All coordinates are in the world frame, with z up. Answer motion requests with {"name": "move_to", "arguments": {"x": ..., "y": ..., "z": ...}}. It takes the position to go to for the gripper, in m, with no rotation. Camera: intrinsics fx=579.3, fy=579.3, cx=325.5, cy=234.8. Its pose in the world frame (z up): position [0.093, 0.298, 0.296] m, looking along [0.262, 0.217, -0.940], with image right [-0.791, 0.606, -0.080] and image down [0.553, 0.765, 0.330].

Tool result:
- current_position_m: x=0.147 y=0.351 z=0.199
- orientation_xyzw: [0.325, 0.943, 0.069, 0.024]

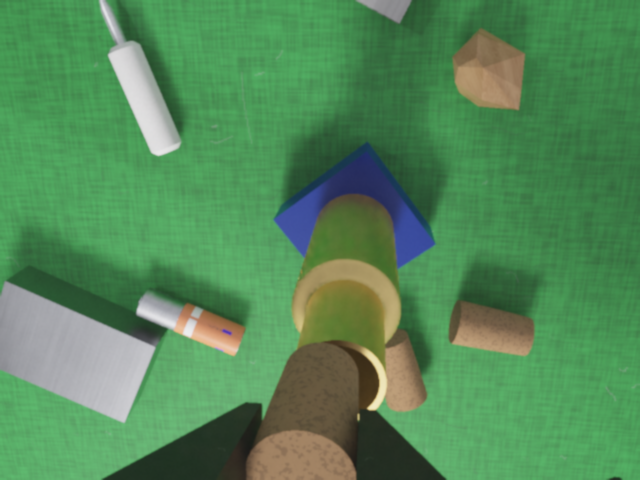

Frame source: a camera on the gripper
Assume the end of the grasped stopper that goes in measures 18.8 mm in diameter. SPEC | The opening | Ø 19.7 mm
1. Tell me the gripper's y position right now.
0.351

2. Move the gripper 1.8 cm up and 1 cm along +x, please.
{"name": "move_to", "arguments": {"x": 0.157, "y": 0.351, "z": 0.217}}

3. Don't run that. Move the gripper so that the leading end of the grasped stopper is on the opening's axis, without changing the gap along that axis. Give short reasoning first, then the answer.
Now at x=0.147 y=0.351 z=0.199
Move by x=-0.001 y=0.005 z=0.000
x: 0.147 - 0.001 = 0.146
y: 0.351 + 0.005 = 0.356
z: 0.199 + 0.000 = 0.199
Answer: {"name": "move_to", "arguments": {"x": 0.146, "y": 0.356, "z": 0.199}}

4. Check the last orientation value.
[0.325, 0.943, 0.069, 0.024]
